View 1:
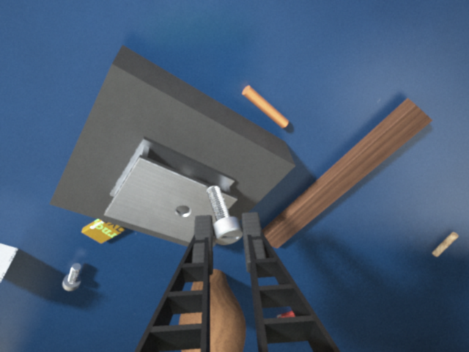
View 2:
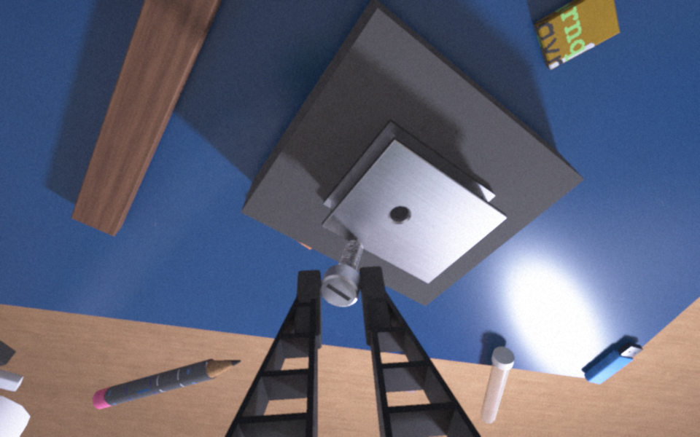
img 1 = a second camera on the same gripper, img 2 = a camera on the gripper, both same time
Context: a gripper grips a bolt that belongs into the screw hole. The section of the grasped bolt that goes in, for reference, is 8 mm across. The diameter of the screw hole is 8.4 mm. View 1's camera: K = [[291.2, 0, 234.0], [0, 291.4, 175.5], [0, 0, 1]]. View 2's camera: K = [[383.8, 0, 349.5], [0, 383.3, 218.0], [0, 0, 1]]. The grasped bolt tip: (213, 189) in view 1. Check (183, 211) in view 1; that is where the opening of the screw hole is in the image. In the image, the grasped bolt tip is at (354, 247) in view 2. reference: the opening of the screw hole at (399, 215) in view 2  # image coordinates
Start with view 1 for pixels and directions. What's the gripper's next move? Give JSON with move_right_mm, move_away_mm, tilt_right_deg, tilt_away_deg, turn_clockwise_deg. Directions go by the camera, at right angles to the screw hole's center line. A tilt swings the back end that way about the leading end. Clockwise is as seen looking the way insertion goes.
{"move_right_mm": -18.0, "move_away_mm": 18.2, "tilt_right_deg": -12, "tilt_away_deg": -8, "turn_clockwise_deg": 0}
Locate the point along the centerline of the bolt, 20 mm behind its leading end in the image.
(223, 218)
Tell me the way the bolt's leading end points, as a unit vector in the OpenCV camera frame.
[-0.31, -0.73, 0.61]
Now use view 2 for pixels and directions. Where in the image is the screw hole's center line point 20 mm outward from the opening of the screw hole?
(405, 246)
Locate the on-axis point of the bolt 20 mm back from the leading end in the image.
(345, 273)
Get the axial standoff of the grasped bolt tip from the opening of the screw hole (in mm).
1.1
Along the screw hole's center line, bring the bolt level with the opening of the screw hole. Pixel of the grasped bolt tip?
(354, 245)
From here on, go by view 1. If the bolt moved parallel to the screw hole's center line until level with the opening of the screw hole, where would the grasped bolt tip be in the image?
(213, 188)
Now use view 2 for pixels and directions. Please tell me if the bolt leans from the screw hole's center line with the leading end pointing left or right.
Right
